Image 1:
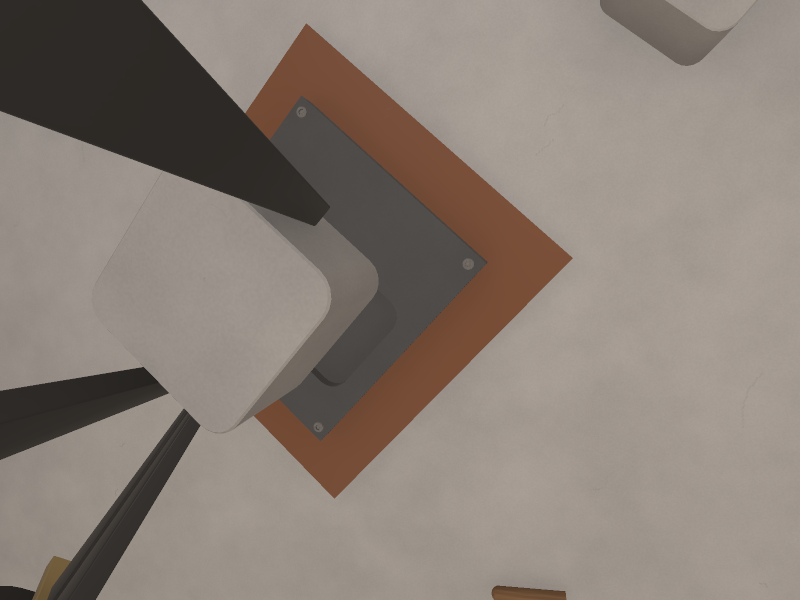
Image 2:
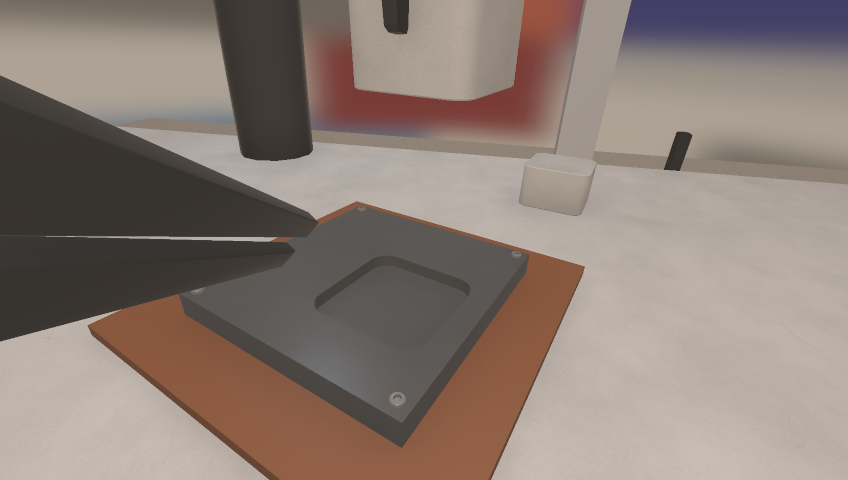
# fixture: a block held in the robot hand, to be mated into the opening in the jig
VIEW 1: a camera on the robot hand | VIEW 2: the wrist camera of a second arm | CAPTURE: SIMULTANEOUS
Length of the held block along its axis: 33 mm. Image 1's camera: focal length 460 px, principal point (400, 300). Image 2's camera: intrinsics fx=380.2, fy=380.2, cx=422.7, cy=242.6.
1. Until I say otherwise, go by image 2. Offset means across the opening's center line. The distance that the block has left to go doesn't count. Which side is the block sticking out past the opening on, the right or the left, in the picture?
right

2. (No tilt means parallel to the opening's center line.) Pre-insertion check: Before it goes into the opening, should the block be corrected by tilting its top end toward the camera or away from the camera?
Its top end should be tilted 2° away from the camera.

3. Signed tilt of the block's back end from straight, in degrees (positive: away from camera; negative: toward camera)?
-2°

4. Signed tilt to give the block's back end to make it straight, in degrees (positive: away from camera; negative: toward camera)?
+2°

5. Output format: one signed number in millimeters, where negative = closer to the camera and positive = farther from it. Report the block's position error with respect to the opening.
26
